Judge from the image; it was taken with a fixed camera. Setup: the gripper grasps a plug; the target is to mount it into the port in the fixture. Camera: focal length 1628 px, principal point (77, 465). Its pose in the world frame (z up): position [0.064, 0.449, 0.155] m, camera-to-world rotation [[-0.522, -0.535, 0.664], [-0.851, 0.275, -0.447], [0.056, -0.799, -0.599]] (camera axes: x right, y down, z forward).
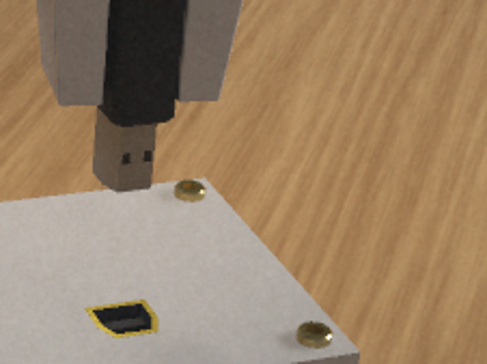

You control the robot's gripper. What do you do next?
Shift the plug 1.9 mm right and 4.0 mm closer to the camera. Then slide it straight in.
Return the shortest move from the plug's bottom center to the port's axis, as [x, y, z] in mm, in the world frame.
[-4.4, 0.8, 0.0]
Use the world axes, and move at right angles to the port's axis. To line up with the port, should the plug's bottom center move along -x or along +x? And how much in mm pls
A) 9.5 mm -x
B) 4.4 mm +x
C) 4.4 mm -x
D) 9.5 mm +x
C
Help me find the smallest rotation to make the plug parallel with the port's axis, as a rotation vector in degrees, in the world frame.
[0, 0, 0]
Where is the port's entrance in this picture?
(125, 319)
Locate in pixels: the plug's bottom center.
(124, 180)
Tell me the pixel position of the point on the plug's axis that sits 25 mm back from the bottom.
(137, 24)
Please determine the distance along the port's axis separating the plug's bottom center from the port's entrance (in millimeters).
22.3 mm
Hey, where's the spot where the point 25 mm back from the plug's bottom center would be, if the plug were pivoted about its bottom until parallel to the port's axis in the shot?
(137, 24)
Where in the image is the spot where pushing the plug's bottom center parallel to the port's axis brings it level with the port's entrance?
(114, 305)
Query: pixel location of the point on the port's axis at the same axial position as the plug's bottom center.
(136, 194)
